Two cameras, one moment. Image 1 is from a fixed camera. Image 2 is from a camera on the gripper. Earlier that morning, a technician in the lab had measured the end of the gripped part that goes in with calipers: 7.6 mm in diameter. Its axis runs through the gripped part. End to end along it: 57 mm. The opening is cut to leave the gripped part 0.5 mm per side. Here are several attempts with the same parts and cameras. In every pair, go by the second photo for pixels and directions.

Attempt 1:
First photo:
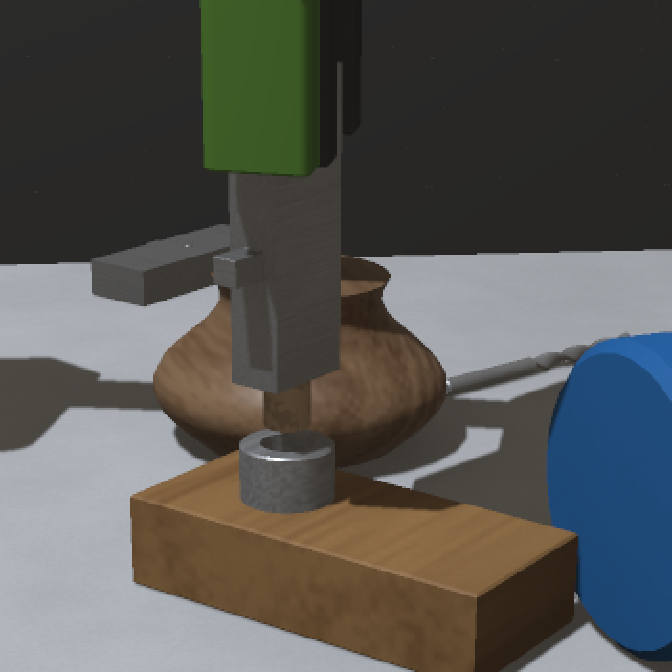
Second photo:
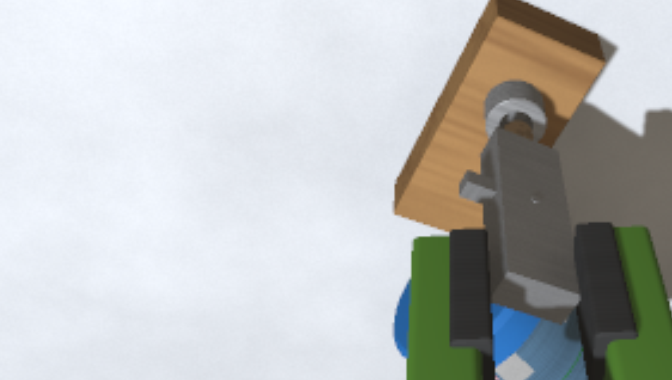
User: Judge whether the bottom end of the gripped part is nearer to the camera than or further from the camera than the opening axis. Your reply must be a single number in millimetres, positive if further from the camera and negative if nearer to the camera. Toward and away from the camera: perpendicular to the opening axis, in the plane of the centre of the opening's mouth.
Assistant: 0.0
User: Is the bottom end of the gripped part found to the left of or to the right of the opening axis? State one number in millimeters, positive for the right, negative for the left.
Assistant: 0.0
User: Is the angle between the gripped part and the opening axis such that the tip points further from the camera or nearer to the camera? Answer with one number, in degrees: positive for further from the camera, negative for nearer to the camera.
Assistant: 0.0

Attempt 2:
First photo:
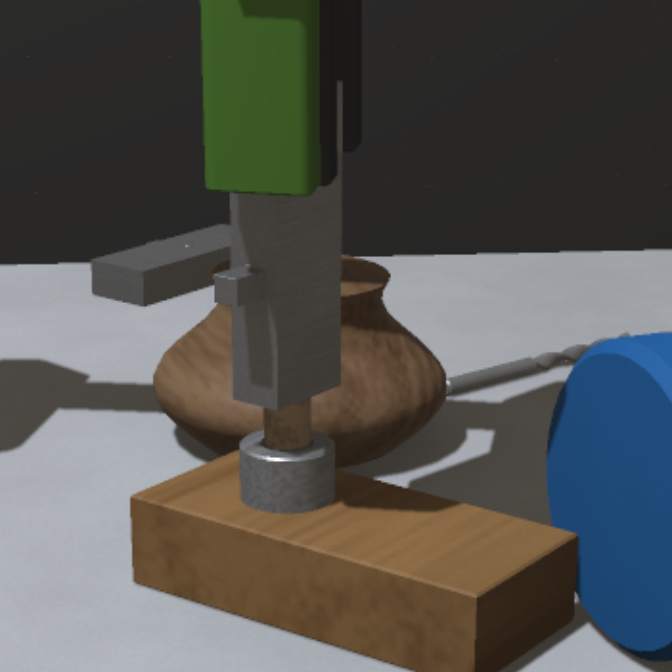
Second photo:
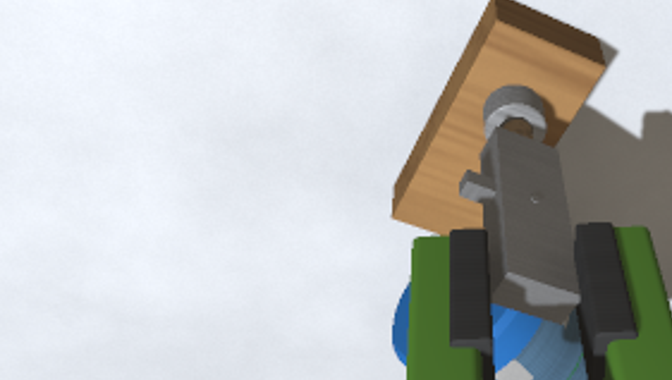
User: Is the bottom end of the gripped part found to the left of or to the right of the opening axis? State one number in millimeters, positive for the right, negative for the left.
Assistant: 0.3
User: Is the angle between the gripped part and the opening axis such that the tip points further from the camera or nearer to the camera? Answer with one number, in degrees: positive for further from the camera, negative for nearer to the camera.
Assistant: -0.1
